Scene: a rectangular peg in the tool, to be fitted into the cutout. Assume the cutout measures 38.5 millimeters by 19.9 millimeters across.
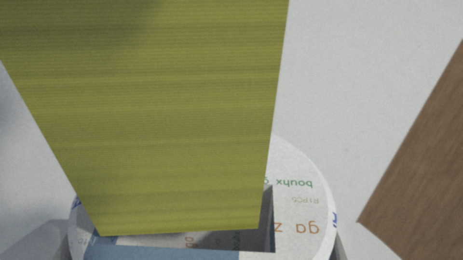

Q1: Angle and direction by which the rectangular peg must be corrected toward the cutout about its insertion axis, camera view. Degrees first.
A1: 6° clockwise

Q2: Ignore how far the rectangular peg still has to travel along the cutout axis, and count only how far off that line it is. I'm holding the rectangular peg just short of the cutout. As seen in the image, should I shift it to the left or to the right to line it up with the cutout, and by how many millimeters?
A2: To the right, 2.2 mm

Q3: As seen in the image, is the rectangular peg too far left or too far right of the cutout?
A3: Too far left

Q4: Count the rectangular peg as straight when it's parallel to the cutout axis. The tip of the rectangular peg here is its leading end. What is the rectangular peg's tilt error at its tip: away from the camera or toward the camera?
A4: The tip is off by 10° away from the camera.

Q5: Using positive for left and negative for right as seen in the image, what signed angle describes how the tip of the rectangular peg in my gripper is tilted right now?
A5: -2°
